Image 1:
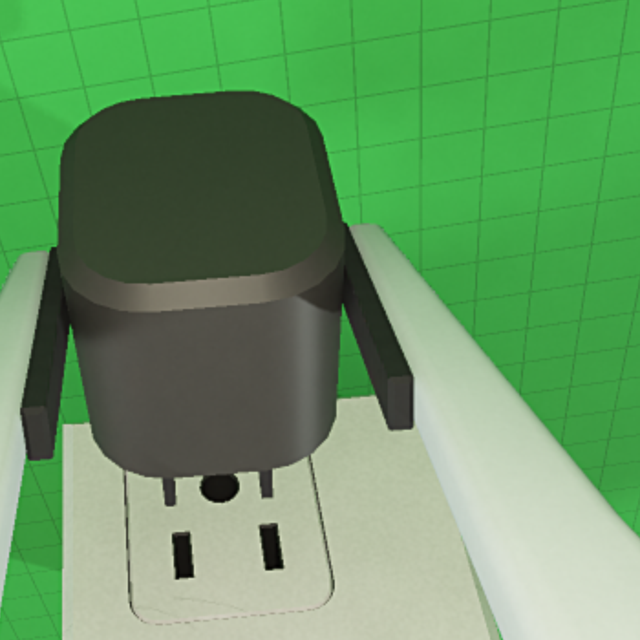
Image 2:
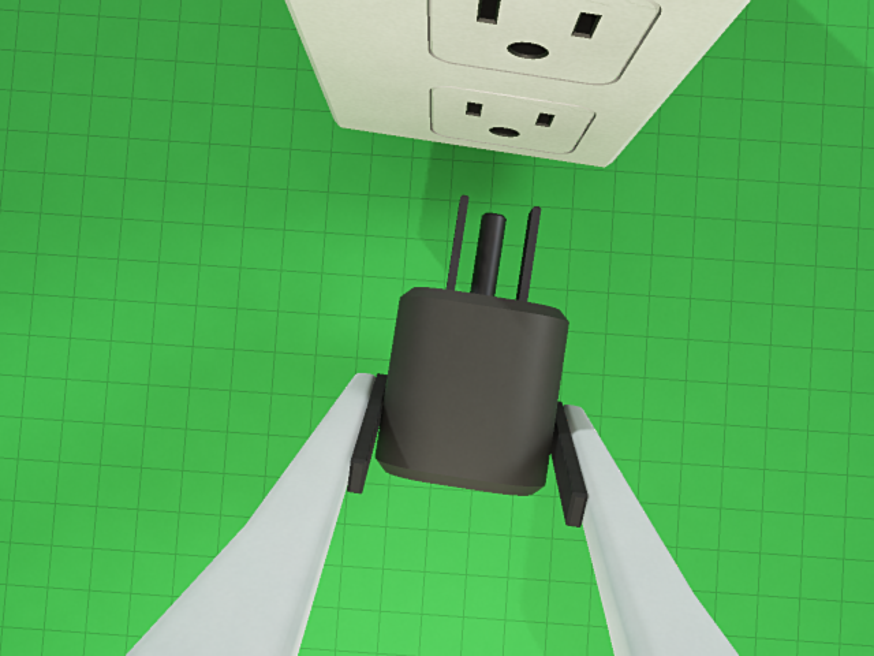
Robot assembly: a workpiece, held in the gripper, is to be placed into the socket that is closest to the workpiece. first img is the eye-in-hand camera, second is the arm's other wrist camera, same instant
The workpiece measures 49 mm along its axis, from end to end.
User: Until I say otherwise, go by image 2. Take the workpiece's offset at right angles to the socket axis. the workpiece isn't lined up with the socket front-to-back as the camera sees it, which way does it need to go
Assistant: forward, toward the camera
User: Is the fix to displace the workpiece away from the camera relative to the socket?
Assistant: No
